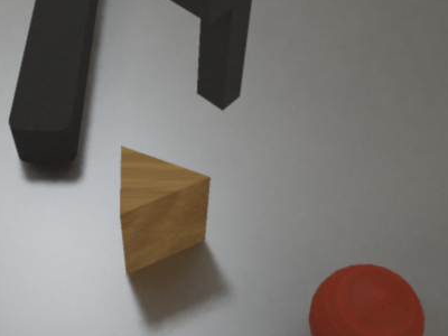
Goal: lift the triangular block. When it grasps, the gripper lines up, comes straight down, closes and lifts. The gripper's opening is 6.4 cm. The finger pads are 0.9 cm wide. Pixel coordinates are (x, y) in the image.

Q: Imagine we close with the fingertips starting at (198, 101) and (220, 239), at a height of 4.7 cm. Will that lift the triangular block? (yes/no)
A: no
